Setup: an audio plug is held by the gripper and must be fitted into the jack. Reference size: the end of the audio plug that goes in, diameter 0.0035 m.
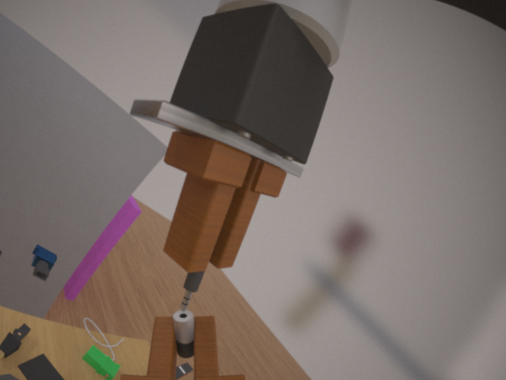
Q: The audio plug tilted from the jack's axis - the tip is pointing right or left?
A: Left
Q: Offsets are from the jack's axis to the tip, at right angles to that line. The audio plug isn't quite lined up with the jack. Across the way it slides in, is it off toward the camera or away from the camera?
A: away
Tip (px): [182, 309]
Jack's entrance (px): [183, 315]
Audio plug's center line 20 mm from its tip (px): [194, 277]
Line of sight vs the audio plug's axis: 56°
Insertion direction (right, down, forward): [0.02, 0.94, 0.33]
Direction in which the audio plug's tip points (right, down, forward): [-0.32, 0.91, 0.27]
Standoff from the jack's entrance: 1.4 mm
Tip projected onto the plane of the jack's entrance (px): [182, 311]
